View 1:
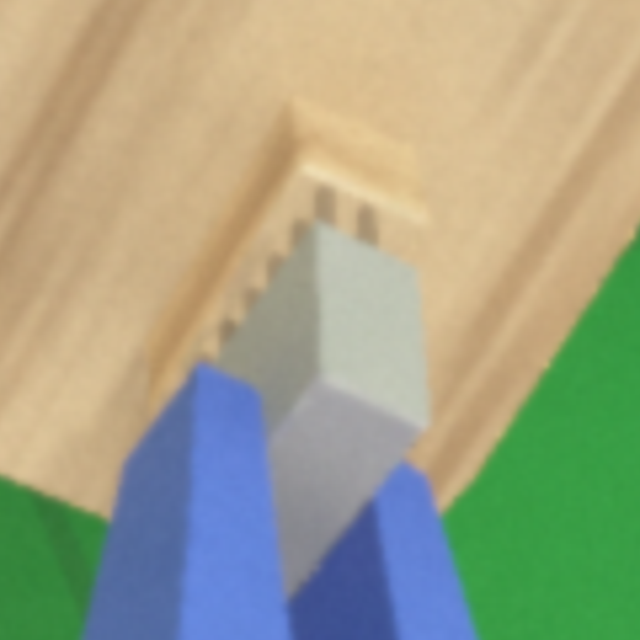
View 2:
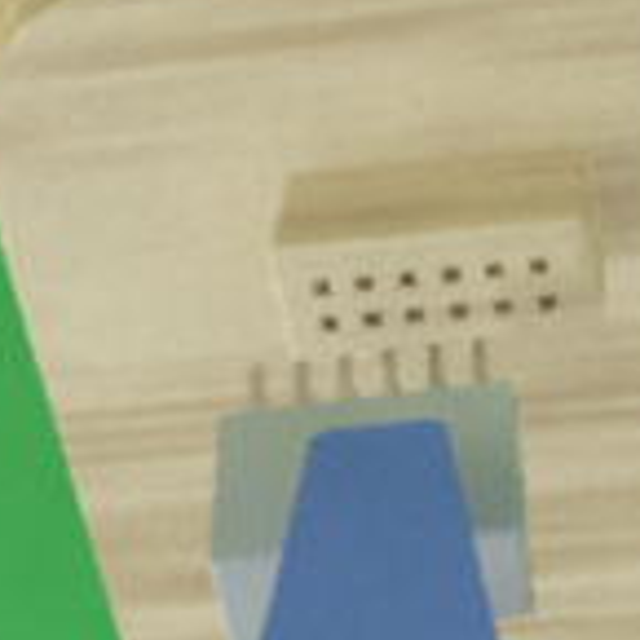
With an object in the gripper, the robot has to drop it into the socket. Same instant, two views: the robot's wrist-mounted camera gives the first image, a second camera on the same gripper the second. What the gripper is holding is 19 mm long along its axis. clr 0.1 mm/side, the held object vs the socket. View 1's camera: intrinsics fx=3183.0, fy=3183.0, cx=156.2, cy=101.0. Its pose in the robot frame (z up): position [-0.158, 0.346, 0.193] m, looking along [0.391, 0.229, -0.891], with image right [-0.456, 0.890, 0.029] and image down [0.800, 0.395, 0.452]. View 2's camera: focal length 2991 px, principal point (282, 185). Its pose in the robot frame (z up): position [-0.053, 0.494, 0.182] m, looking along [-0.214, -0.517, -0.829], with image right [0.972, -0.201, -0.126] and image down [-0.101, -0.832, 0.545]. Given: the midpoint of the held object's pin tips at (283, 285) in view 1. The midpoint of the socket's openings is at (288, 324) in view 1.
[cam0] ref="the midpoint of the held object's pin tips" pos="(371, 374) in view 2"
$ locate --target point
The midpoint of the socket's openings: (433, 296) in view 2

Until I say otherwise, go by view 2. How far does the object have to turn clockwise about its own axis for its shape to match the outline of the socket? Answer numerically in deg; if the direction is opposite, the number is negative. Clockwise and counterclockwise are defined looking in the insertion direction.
-2
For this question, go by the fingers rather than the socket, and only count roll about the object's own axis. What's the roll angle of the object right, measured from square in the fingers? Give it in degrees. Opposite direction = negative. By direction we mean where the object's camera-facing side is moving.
-1
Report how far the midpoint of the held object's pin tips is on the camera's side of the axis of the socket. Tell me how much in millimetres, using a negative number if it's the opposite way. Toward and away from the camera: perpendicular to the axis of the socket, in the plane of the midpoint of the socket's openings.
-3.6
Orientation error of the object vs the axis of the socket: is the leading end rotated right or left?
Left
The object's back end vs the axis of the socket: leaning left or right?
Right
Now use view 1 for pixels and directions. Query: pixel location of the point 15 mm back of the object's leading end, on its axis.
(287, 461)
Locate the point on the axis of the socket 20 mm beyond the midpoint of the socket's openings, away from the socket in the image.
(314, 531)
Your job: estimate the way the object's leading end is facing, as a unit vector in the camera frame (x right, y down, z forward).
[0.02, -0.53, 0.85]
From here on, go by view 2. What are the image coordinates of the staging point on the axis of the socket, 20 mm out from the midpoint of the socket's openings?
(401, 518)
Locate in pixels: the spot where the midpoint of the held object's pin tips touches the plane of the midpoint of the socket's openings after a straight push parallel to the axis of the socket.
(377, 338)
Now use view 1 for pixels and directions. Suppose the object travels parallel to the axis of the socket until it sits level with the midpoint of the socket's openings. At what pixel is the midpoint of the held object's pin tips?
(279, 252)
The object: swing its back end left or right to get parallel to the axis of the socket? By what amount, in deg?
Right, 4°
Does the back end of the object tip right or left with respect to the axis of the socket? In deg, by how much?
Left, 4°
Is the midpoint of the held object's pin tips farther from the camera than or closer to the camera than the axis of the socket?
Closer
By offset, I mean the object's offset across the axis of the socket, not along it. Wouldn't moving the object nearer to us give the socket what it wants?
No
